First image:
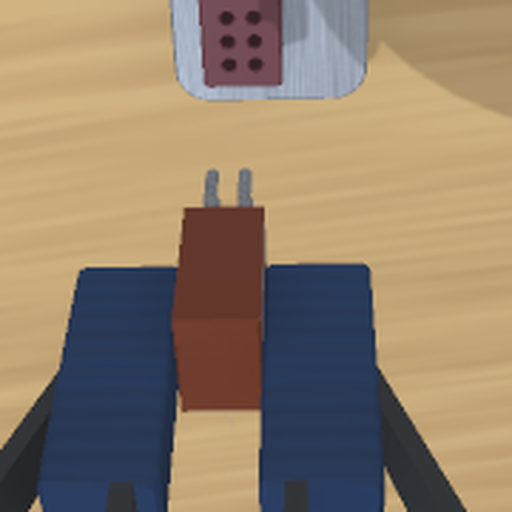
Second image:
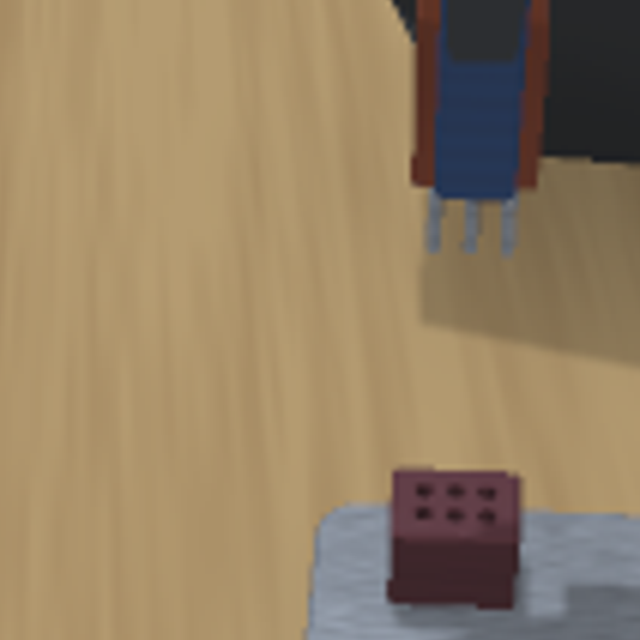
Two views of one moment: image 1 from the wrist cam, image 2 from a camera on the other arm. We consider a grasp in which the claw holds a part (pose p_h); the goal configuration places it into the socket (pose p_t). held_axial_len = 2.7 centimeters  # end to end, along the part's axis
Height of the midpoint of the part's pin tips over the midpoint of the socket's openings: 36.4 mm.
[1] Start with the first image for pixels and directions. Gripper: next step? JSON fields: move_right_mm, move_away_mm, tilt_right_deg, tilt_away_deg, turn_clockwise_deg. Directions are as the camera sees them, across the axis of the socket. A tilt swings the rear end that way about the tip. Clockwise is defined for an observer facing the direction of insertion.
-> {"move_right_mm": 0.0, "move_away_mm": 0.0, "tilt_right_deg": 0, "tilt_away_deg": 0, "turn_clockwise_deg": 0}

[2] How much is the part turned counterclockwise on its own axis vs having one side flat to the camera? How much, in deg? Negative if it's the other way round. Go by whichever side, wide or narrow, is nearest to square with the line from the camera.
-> 6
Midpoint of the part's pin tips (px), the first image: (230, 200)
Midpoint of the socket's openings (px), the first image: (241, 41)
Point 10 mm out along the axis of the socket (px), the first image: (238, 79)
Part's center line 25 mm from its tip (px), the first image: (220, 355)
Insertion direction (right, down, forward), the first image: [0.01, -0.68, 0.74]
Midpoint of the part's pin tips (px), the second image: (470, 238)
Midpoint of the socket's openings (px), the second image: (456, 502)
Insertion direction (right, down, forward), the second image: [0.00, 0.70, 0.71]
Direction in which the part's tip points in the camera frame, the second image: [0.00, 0.70, 0.71]
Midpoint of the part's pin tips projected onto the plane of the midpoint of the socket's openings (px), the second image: (456, 502)
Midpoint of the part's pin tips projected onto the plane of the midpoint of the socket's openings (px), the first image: (241, 41)

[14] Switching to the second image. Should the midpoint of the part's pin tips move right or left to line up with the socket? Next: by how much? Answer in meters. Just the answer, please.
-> 0.0000 m

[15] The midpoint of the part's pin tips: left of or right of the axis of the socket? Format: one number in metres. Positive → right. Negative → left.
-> 0.0000
